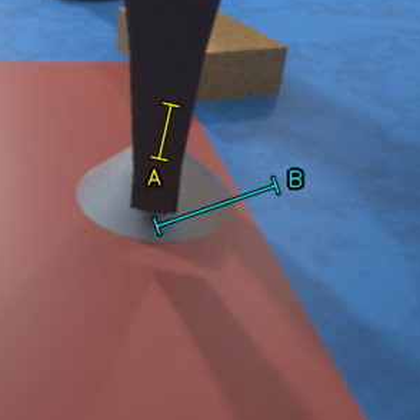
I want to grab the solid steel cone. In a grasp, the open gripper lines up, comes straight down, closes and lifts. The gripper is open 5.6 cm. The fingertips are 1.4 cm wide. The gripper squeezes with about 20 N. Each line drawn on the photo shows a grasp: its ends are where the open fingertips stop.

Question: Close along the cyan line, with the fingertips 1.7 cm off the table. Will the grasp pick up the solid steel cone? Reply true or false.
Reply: false
